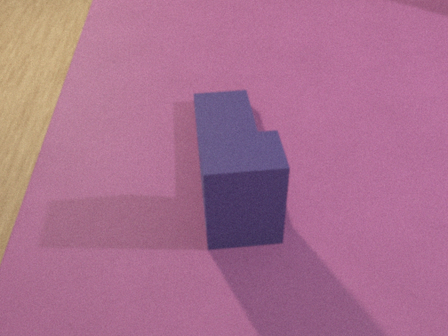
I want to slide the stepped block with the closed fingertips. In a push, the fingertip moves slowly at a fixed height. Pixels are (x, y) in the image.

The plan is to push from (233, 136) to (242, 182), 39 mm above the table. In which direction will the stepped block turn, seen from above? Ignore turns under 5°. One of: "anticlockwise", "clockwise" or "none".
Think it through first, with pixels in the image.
In the image, it goes mostly down.
The center of mass is at (235, 166). Projected to the push's height, it's at (235, 147).
The push's line passes through the center of mass.
Pushing down, through the center of mass, slides it with almost no turn.
Answer: none
